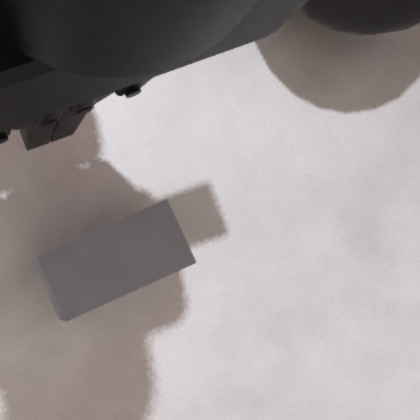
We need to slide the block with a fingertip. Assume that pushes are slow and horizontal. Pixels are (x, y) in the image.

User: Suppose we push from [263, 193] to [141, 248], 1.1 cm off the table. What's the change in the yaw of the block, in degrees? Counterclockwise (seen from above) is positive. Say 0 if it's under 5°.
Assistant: 0

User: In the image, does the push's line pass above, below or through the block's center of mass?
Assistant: Through it

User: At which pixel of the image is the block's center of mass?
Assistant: [110, 261]

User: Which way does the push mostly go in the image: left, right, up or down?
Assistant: left
